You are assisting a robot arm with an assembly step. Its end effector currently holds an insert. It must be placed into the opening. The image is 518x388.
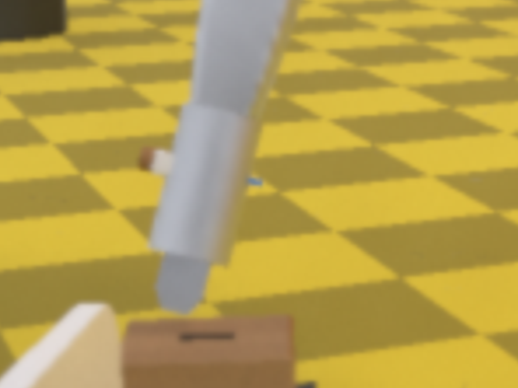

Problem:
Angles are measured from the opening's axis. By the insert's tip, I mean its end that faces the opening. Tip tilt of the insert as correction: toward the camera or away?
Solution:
As correction, the tip should be tilted 17° away from the camera.

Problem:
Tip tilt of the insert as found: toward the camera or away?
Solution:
As found, the tip is tilted 17° toward the camera.

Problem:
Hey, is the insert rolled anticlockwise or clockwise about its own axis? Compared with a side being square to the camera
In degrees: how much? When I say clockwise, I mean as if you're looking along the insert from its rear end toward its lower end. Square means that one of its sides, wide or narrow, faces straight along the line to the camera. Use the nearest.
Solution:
Unclear from this view: probably between 19° clockwise and 15° anticlockwise. I'd look again from closer, or from another side.

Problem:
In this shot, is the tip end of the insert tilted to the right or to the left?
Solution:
It's tilted to the left.

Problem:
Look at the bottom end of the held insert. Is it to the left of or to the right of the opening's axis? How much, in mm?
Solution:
left, 3 mm

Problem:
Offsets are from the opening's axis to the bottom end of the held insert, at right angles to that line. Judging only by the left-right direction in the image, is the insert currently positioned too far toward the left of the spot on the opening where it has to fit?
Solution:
Yes

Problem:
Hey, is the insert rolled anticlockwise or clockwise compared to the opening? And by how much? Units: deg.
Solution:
Unclear from this view: somewhere between 26° clockwise and 9° anticlockwise. I'd look again from closer, or from another side.

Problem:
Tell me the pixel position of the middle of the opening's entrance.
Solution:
[206, 336]

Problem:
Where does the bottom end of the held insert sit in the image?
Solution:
[174, 312]

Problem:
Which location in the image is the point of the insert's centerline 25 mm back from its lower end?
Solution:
[237, 56]

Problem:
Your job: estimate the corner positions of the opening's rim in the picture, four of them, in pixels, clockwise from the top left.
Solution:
[180, 334], [234, 333], [233, 338], [179, 340]

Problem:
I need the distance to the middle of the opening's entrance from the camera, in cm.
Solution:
16.5 cm

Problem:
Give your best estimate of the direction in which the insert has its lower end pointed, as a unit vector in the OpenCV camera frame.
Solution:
[-0.23, 0.97, -0.06]

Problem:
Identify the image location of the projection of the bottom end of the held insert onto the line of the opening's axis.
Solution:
[205, 311]

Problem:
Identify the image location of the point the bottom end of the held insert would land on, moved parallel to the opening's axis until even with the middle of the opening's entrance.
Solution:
[176, 337]

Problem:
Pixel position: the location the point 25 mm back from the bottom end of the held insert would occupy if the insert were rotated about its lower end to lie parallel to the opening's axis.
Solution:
[160, 48]
